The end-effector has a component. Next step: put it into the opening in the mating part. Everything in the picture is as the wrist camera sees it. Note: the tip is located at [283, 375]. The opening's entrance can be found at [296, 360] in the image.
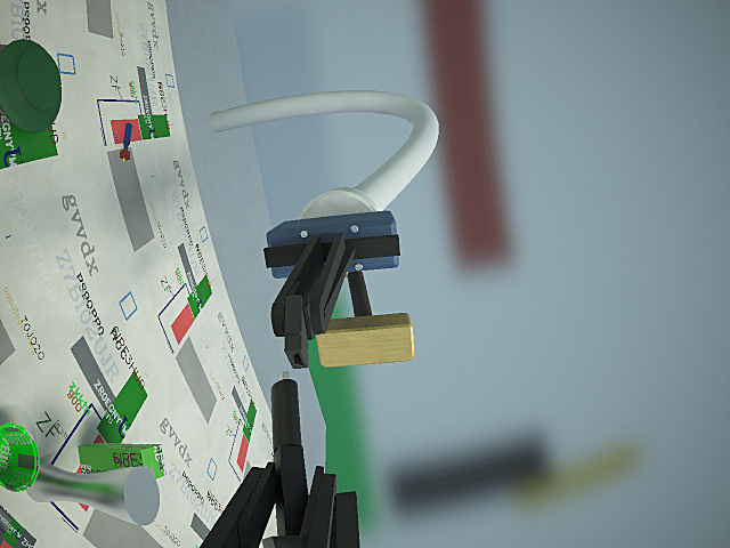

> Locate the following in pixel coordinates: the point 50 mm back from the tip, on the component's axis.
[294, 528]

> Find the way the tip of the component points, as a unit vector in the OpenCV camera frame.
[-0.15, -0.73, 0.67]

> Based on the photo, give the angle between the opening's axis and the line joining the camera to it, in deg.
62°

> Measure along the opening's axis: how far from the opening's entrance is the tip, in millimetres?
5.3 mm

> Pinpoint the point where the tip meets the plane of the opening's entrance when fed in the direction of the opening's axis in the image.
[283, 361]

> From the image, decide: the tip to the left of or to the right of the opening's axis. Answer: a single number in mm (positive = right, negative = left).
-4.5

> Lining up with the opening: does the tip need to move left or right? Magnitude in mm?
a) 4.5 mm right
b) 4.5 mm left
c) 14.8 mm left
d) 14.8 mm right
a

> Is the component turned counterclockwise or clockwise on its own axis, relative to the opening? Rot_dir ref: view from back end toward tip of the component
clockwise

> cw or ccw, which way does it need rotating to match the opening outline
ccw

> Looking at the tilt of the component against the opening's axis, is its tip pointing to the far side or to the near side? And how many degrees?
far side, 2°

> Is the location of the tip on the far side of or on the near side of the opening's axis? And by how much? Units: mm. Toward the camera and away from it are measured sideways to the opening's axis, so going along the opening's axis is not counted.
far side, 1.0 mm

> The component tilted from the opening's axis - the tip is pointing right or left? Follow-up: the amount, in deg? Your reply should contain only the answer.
left, 3°
